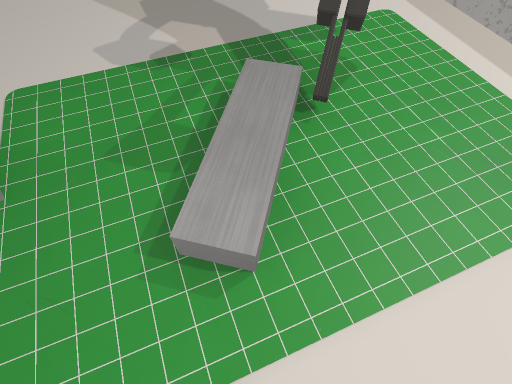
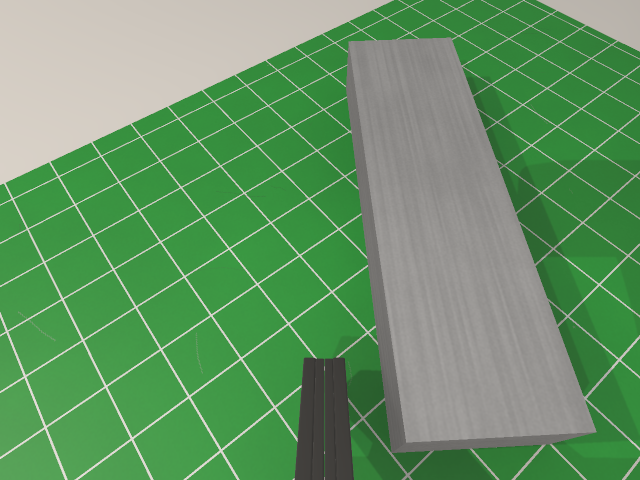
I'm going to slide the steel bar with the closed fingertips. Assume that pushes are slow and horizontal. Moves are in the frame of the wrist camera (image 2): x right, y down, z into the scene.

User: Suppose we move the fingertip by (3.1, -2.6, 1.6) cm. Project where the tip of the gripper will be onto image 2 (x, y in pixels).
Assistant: (424, 276)

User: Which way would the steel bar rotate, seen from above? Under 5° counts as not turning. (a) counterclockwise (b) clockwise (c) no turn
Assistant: a
